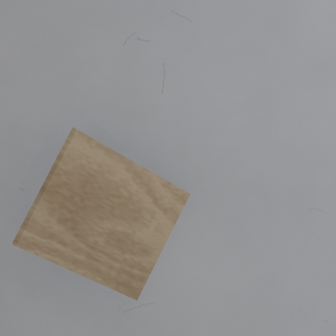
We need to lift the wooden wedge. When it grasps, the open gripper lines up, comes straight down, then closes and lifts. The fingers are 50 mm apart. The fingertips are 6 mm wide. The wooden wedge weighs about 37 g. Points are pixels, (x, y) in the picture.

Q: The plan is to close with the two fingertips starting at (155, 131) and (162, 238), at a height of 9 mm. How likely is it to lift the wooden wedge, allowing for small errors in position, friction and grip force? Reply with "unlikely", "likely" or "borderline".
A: unlikely
